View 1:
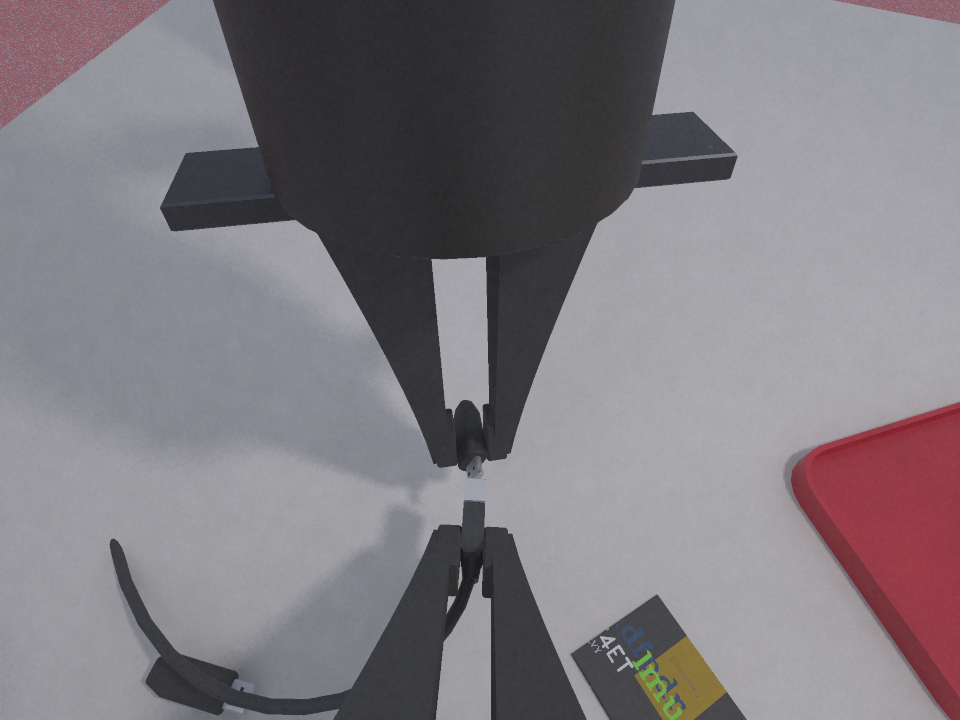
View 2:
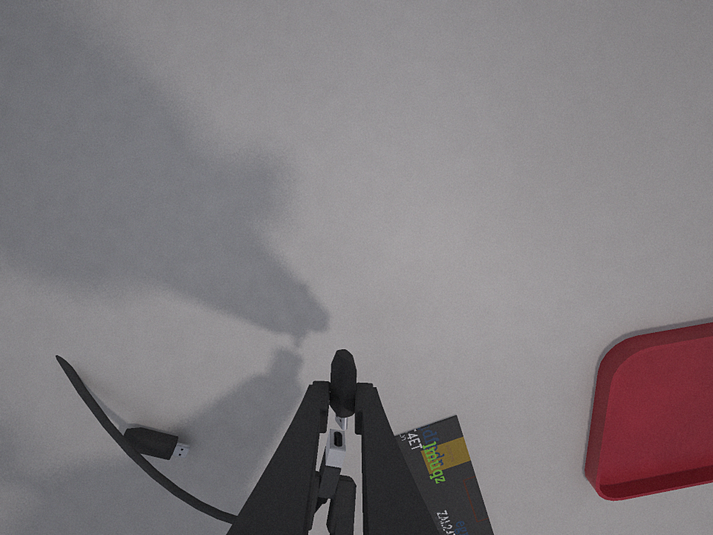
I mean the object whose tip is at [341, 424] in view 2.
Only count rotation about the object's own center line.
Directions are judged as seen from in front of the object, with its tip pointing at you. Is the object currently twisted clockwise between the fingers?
Yes

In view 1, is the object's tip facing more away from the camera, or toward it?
Toward

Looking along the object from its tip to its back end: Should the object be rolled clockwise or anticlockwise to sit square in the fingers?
Anticlockwise

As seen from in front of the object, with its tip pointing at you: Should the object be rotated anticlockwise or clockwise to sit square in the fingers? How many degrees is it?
Anticlockwise, 27.6 deg

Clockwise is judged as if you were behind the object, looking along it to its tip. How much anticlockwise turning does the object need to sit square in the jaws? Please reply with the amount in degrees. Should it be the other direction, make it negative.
-27.6
